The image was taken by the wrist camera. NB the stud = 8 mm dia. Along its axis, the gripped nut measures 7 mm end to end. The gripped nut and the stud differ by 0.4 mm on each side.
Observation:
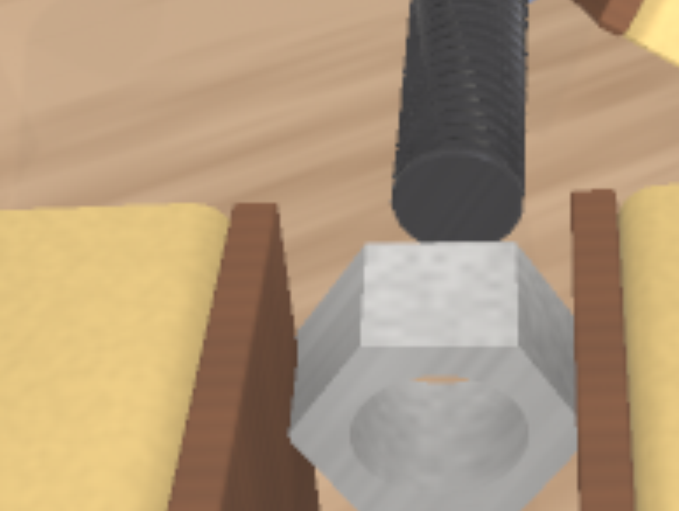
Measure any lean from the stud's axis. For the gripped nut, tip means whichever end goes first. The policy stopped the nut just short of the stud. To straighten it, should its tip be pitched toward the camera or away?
Its tip should be pitched away from the camera.

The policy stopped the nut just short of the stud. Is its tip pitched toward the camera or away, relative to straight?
Its tip is pitched toward the camera.

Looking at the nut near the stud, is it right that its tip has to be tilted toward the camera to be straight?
No

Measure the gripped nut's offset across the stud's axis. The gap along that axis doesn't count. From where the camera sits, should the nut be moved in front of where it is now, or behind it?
behind

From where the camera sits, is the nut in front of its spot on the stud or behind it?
in front

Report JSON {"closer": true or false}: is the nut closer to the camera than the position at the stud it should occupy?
{"closer": true}

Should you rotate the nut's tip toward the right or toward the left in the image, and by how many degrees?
Toward the right, 2°

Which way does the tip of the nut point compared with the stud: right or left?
Left
